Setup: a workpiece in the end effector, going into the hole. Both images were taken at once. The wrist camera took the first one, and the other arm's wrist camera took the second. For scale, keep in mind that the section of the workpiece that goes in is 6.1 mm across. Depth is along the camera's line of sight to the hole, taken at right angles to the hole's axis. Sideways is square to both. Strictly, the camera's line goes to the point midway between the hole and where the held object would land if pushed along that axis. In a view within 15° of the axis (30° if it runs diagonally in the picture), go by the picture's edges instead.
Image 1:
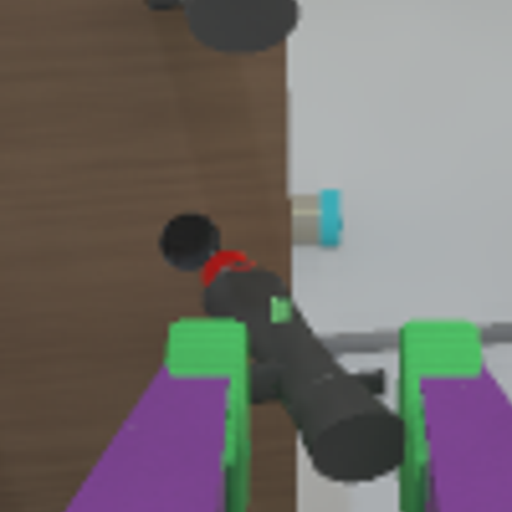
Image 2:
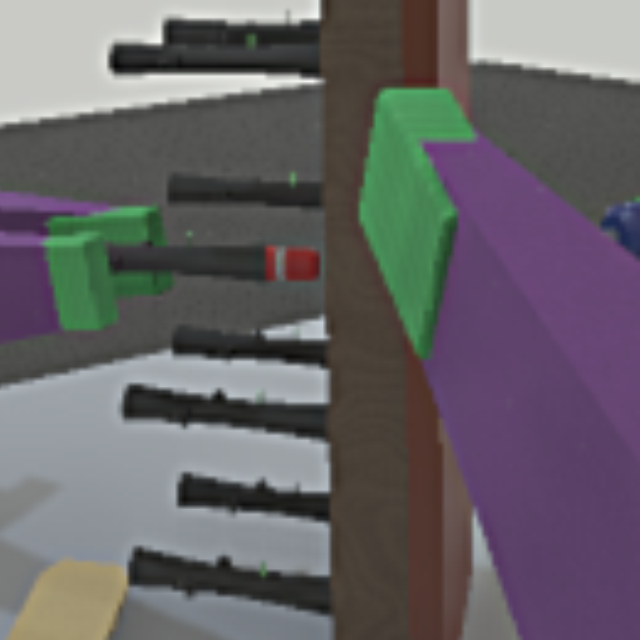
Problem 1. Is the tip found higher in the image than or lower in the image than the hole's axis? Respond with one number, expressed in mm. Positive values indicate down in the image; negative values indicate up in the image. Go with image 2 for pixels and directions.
3.9

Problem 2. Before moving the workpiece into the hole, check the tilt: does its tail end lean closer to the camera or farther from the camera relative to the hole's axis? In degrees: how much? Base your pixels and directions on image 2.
Closer, 4.5 degrees

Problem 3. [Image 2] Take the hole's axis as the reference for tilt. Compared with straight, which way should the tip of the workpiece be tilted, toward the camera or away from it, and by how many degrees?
Toward the camera, 4.5°

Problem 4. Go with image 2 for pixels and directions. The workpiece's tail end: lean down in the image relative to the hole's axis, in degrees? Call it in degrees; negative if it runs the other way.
1.5

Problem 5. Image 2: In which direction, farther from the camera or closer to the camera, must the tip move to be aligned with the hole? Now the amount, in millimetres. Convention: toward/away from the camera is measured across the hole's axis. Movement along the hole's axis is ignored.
Farther, 2.6 mm

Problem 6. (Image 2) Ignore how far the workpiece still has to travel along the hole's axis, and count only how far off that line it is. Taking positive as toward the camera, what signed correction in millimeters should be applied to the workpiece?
-2.6 mm

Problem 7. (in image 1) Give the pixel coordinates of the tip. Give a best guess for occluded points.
x=223, y=270

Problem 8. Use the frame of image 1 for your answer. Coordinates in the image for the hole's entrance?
x=190, y=242

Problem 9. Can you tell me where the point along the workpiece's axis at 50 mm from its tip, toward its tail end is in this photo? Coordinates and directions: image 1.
x=361, y=446

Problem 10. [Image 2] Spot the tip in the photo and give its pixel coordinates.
x=318, y=265

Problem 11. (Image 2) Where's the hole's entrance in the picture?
x=335, y=245

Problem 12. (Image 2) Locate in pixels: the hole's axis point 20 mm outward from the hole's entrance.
x=228, y=238

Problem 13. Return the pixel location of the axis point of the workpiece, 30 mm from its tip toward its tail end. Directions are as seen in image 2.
x=157, y=259

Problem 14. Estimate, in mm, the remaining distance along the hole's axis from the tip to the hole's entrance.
2.6 mm

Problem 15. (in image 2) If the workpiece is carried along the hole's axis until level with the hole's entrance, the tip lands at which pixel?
x=333, y=266

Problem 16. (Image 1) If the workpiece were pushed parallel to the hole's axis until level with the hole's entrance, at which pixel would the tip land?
x=219, y=263
